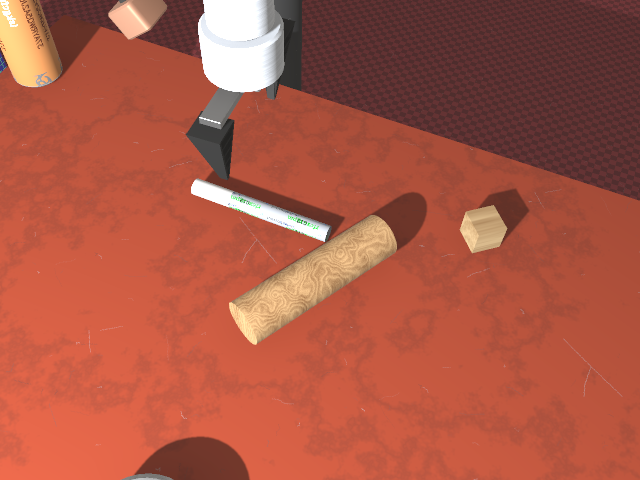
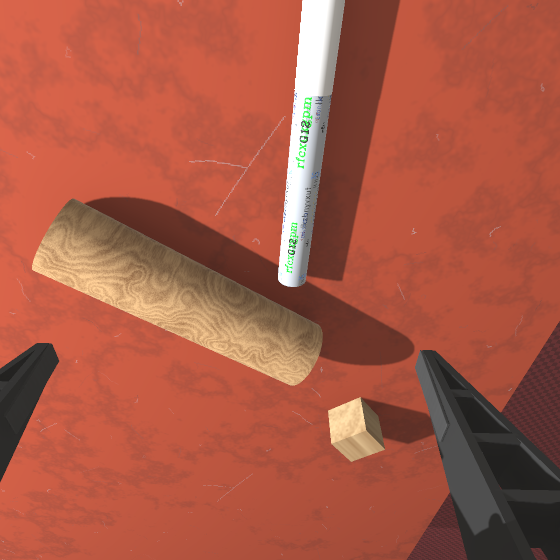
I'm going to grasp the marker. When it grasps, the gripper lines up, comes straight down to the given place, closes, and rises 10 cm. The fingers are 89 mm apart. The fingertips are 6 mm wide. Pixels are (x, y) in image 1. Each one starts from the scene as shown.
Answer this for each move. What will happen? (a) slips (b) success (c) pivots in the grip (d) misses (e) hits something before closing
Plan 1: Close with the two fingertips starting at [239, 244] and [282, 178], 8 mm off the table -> b
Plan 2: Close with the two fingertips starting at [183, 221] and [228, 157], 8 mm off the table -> b
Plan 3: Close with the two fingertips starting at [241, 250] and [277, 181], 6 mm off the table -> b
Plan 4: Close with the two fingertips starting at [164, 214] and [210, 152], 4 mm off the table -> d
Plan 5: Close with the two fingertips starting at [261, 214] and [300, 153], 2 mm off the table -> e
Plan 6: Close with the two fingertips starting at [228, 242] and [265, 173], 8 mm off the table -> b
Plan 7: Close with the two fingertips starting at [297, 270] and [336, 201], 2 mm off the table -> e
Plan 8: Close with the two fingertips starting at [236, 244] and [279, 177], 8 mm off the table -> b
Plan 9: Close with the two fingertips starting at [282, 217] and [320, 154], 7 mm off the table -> e
